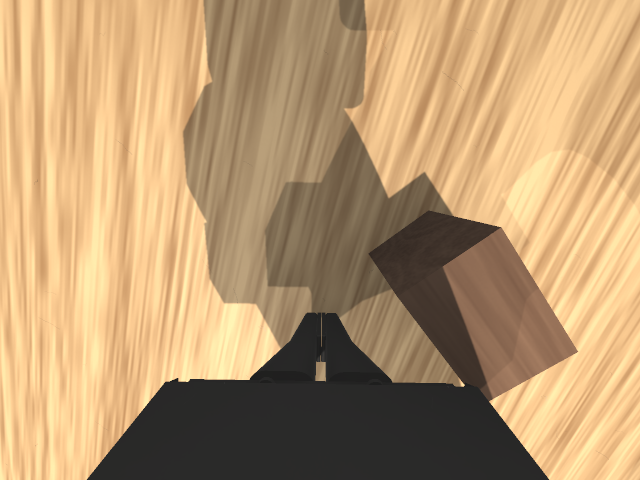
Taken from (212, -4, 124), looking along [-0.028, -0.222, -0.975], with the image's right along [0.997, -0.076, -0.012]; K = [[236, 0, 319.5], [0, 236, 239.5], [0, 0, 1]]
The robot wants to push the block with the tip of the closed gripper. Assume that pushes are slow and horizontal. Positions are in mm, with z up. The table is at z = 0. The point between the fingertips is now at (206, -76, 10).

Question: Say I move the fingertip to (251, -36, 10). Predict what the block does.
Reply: It slides, and turns clockwise by about 55° (seen from above).

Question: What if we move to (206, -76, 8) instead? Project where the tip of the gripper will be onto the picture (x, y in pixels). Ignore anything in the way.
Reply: (321, 322)

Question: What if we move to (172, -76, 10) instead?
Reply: (258, 327)
